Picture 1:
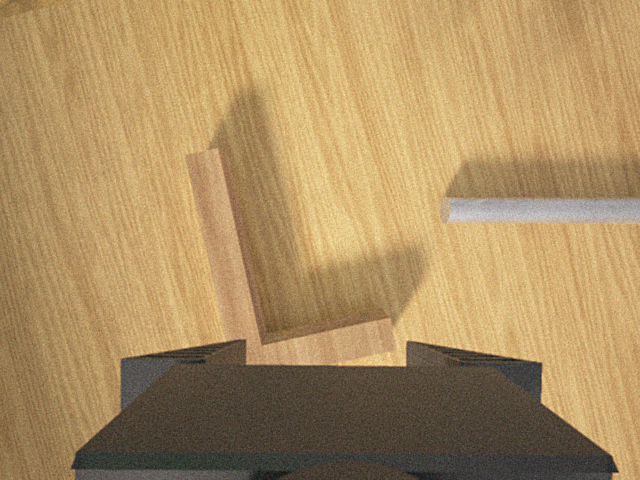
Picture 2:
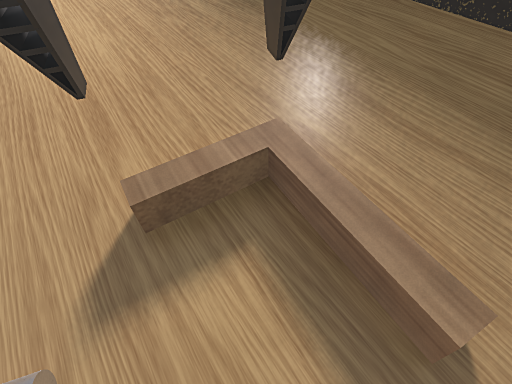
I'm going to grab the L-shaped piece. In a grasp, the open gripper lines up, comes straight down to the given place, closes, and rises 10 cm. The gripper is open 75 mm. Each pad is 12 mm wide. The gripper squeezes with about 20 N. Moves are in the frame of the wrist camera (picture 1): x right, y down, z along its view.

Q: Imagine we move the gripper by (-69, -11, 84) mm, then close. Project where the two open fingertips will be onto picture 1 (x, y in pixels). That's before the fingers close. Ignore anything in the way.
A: (178, 296) and (280, 297)

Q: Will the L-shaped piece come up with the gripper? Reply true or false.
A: true
